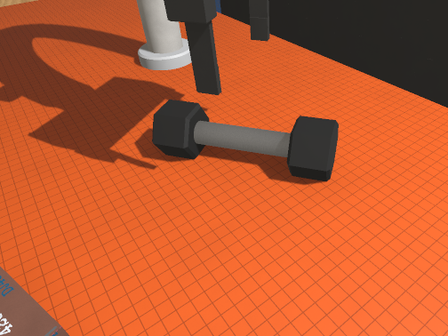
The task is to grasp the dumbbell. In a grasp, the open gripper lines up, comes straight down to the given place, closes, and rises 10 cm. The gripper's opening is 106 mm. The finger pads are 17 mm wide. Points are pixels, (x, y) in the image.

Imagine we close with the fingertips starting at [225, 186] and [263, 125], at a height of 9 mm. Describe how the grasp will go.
It's held firmly, and lifts cleanly.
